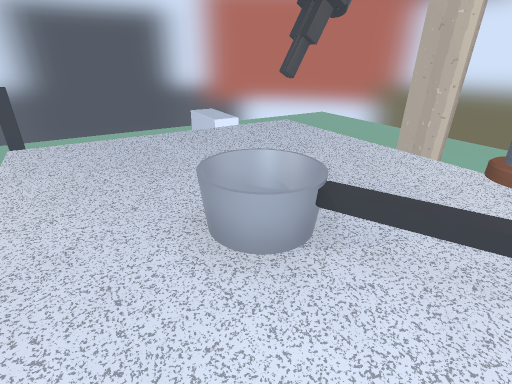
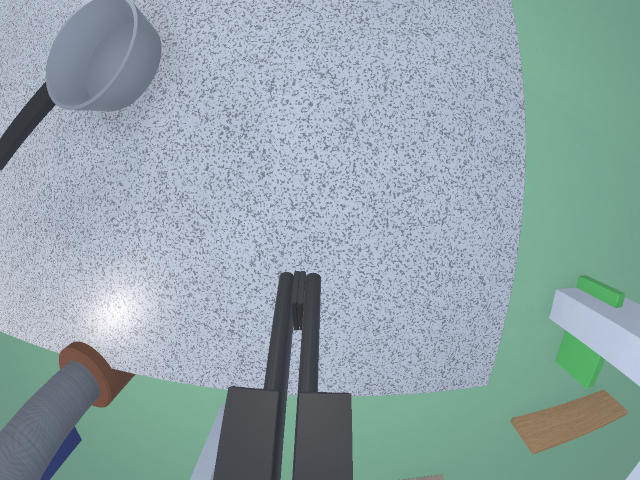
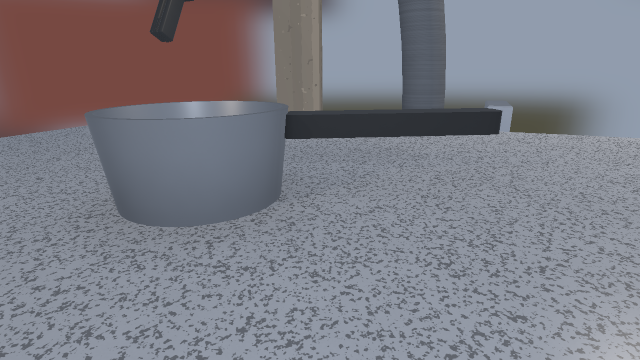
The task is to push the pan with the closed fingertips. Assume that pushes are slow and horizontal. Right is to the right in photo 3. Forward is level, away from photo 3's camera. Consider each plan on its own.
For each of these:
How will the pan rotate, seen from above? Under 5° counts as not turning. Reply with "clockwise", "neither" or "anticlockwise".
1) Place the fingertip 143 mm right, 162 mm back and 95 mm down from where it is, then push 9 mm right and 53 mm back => clockwise
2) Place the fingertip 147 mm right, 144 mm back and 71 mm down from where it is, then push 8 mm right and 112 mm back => clockwise
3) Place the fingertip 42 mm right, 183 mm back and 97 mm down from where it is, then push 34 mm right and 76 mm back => anticlockwise
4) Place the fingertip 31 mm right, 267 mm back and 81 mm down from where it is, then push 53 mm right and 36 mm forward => clockwise
